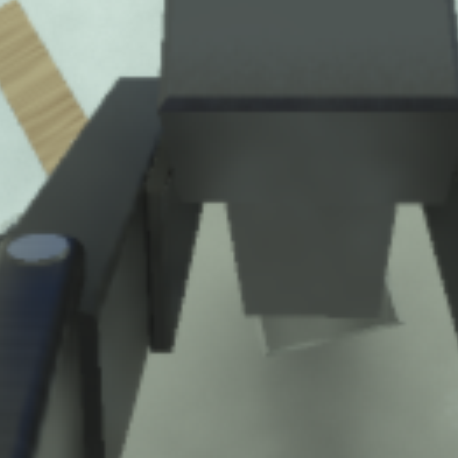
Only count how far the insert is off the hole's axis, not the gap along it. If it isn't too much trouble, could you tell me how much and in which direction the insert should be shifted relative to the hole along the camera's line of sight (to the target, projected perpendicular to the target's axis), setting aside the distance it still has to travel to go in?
3.9 mm away from the camera

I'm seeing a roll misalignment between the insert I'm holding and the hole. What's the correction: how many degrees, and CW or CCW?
14° CCW

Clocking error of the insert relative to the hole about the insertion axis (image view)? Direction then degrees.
CW 14 deg

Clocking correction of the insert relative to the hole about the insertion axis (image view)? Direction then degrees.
CCW 14 deg

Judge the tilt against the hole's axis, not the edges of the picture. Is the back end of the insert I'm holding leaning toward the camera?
Yes.

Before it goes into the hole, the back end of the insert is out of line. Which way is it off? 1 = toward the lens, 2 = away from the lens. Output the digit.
1

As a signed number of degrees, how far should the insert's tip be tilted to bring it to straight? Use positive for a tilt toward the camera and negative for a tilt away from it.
+3°

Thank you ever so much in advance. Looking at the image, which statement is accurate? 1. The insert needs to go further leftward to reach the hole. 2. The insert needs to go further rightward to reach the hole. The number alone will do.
2

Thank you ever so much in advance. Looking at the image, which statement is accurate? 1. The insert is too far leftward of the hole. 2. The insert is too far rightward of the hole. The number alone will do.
1

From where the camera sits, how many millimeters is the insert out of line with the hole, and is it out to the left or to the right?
0.9 mm, to the left
